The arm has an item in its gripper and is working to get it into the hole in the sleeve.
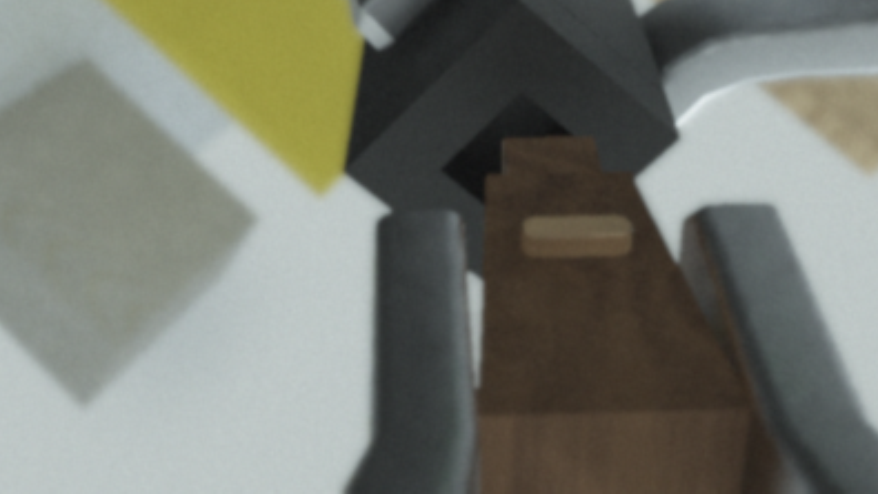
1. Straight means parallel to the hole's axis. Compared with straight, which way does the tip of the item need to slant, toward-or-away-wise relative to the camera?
Away from the camera
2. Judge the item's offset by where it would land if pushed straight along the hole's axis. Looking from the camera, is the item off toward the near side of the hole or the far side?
Near side
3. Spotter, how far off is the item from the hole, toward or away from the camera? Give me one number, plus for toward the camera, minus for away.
+2.2 mm
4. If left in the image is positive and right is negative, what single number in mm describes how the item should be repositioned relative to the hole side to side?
+2.5 mm
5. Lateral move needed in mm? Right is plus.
-2.5 mm
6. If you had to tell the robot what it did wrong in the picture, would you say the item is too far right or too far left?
I'd say it's too far right.
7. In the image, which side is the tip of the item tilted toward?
Left
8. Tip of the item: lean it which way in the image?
Right
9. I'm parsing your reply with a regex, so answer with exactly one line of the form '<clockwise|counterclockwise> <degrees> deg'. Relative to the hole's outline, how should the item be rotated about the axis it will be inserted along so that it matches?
clockwise 43 deg
